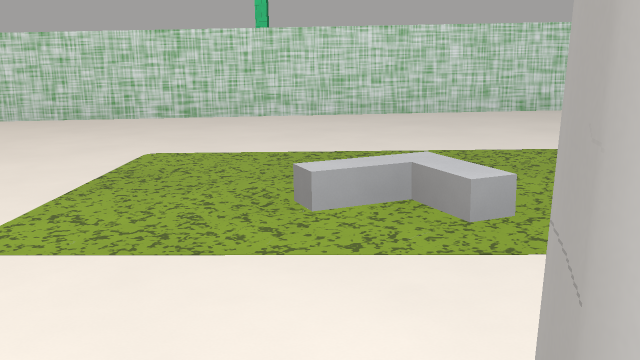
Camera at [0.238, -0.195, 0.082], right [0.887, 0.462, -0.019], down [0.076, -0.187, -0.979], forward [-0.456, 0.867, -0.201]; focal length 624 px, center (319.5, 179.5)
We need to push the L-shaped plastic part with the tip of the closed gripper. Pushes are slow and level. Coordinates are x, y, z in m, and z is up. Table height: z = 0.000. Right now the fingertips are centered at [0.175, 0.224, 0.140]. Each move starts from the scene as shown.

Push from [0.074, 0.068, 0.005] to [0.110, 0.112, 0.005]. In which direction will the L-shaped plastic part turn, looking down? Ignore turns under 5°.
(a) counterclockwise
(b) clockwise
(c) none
c

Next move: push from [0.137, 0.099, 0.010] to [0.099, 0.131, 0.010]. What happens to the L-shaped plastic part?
It slides, and turns clockwise by about 15° (seen from above).

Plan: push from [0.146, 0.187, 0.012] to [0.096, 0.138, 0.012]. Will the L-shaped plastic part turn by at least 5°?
Yes.

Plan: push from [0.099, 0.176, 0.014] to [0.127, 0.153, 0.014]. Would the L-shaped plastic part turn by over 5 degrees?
Yes

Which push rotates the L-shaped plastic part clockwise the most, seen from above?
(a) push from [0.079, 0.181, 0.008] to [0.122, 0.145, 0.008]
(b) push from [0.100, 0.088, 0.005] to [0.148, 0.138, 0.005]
(a)

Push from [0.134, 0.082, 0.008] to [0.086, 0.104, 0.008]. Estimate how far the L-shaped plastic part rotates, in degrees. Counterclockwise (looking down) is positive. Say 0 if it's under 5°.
-19

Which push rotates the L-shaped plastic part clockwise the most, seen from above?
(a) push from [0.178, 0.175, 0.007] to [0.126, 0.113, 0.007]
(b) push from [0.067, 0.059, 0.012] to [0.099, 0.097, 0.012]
(a)

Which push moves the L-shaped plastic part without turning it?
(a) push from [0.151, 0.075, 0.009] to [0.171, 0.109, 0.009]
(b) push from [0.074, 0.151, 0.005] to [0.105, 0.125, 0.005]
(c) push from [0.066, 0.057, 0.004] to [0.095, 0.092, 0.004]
(c)
